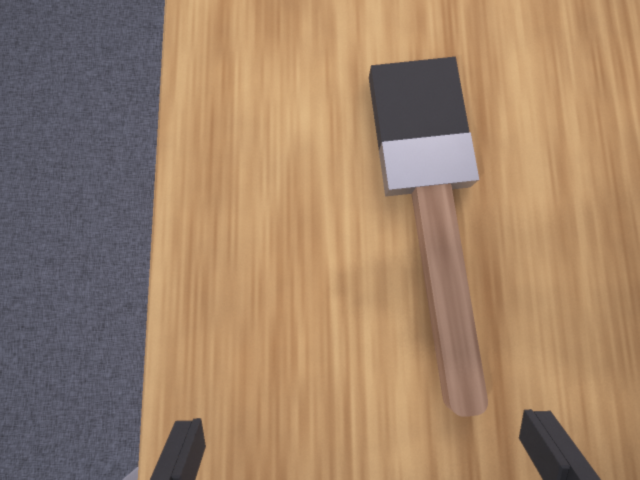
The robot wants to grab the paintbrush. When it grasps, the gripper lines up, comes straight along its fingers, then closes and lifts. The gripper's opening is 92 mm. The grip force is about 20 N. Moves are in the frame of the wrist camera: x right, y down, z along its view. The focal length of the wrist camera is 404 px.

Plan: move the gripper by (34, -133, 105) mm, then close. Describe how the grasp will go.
It's held firmly, and lifts cleanly.

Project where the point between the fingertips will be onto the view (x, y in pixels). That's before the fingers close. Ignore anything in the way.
(404, 97)

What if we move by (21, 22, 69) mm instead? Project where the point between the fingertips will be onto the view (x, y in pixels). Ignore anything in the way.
(391, 405)

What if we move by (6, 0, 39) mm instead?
(365, 380)

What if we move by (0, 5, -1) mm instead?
(362, 448)

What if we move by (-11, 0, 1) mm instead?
(324, 425)

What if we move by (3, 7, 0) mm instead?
(370, 450)
